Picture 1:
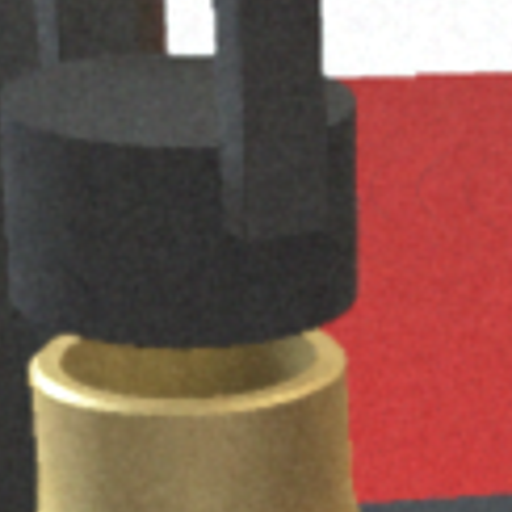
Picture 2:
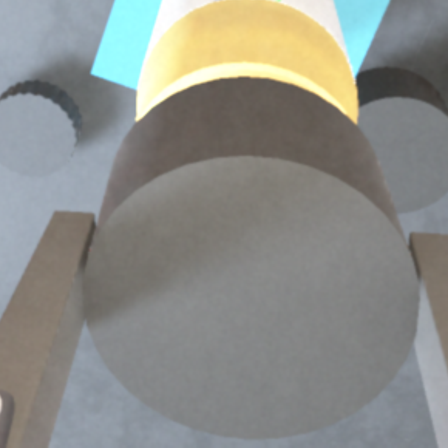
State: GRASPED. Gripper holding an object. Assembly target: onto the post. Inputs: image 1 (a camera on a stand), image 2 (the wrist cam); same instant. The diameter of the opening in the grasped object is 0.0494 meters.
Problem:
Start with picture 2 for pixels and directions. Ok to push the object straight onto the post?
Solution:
Yes. It's lined up and straight, so push it straight on.
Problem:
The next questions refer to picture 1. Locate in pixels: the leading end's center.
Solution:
[185, 292]
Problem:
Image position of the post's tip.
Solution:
[189, 356]
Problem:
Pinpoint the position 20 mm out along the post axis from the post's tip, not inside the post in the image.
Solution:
[181, 232]
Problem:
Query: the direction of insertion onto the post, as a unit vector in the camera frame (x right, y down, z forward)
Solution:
[-0.02, 0.89, 0.45]
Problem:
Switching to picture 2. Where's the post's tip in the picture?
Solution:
[244, 174]
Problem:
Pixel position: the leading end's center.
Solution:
[244, 202]
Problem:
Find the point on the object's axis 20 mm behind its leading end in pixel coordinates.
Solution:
[246, 265]
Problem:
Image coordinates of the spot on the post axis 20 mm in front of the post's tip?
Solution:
[243, 231]
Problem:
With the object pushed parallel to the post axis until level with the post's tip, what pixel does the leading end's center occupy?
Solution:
[245, 174]
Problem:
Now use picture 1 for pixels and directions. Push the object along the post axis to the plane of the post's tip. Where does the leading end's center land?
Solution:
[189, 356]
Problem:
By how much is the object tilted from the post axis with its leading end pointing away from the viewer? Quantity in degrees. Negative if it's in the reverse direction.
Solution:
1
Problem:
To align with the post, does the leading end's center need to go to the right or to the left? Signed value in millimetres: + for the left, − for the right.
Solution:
0.1
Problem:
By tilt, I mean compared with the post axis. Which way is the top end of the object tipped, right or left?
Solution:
It's tipped right.
